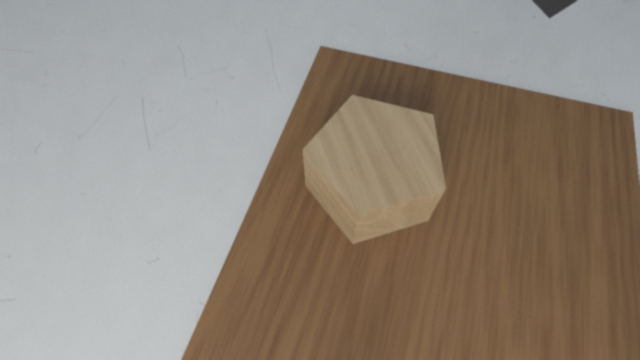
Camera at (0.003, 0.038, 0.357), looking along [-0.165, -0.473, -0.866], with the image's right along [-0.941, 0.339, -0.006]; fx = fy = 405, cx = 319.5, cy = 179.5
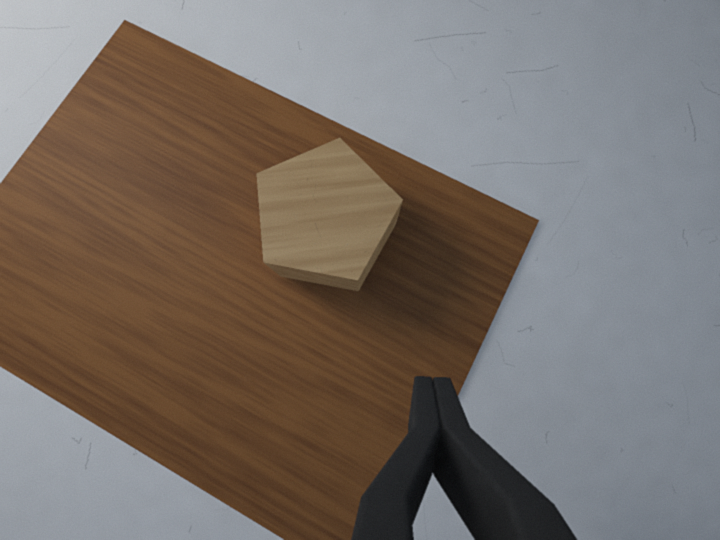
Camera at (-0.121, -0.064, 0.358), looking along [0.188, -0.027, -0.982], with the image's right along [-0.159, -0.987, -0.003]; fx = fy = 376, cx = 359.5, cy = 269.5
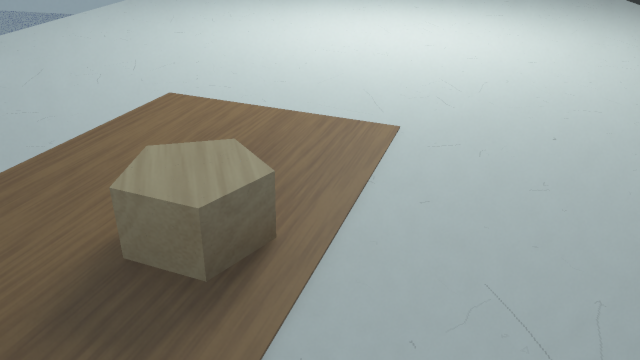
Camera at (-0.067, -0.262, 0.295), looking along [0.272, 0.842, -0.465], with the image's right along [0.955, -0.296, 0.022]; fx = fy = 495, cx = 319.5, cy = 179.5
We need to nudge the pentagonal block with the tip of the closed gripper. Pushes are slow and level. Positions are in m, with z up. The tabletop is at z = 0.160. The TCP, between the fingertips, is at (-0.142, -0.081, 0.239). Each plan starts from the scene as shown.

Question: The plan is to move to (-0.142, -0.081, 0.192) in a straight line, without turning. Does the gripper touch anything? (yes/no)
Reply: no

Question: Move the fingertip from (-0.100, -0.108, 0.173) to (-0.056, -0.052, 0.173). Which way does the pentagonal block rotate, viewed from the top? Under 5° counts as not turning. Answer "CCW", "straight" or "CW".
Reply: straight

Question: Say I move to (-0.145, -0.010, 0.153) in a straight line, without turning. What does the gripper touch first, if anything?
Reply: The table

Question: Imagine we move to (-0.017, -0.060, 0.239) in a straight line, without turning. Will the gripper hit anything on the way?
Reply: No

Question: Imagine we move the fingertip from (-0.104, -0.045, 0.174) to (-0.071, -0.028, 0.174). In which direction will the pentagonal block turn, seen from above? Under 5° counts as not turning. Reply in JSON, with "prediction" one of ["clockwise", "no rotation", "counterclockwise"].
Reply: {"prediction": "clockwise"}

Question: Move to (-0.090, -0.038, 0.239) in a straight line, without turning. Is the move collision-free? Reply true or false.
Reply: true
